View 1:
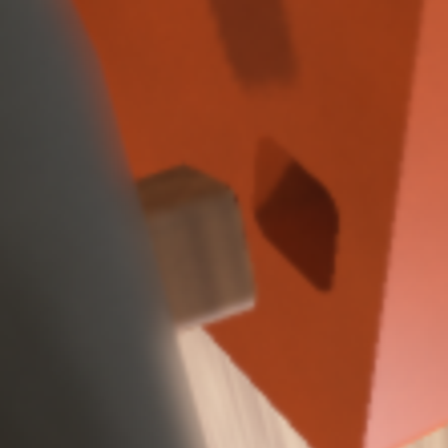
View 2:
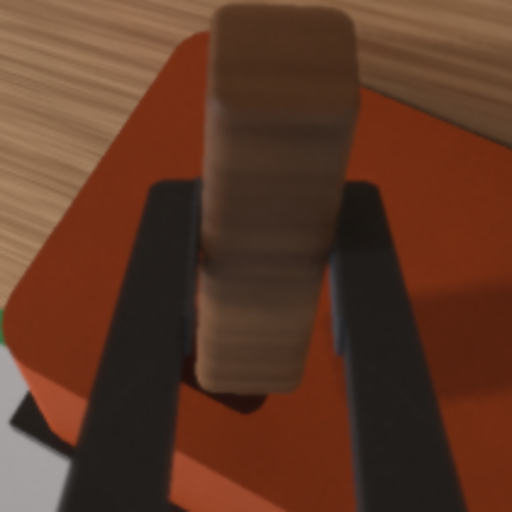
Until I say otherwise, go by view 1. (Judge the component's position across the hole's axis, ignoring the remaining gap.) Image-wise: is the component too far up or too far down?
Too far up

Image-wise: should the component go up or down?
Down

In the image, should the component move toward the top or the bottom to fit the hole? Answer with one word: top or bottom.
bottom

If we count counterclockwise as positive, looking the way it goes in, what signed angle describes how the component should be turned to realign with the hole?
-26.3°

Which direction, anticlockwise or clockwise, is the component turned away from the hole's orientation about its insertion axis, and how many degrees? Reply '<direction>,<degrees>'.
anticlockwise,26.3

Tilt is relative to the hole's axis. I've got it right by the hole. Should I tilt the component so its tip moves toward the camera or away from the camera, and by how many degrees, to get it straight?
Tip away from the camera, 4.3°

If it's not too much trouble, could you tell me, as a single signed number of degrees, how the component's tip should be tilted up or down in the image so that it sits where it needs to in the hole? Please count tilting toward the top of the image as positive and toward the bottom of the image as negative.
+4.9°

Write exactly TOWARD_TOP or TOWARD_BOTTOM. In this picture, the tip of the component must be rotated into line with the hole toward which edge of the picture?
TOWARD_TOP

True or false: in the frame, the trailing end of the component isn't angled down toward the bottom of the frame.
True

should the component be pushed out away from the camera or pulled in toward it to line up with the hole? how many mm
pushed out away from the camera, 3.3 mm

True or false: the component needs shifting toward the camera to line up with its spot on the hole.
False

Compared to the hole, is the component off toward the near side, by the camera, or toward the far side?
Toward the near side, 3.3 mm.
